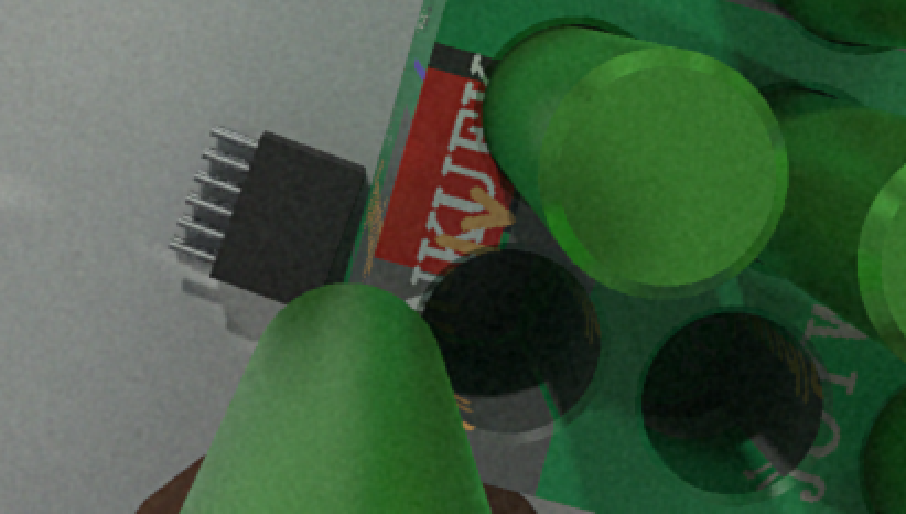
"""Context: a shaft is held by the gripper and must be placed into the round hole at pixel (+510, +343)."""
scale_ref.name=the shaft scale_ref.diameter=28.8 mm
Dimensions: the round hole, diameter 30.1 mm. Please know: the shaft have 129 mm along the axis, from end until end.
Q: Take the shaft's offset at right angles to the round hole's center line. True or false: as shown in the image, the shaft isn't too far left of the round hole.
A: False
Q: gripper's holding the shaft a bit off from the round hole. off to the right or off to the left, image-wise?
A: to the left
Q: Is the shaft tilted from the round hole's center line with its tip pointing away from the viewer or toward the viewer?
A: away
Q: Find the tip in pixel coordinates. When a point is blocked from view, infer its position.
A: (347, 379)
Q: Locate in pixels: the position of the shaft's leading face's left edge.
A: (265, 395)
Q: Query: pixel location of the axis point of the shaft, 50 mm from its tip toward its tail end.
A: (342, 465)
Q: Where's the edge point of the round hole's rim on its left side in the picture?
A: (419, 361)
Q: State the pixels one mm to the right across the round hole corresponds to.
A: 6.1
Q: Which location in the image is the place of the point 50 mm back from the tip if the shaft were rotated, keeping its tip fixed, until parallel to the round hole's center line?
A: (342, 507)
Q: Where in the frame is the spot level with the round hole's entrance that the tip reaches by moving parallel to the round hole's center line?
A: (348, 347)
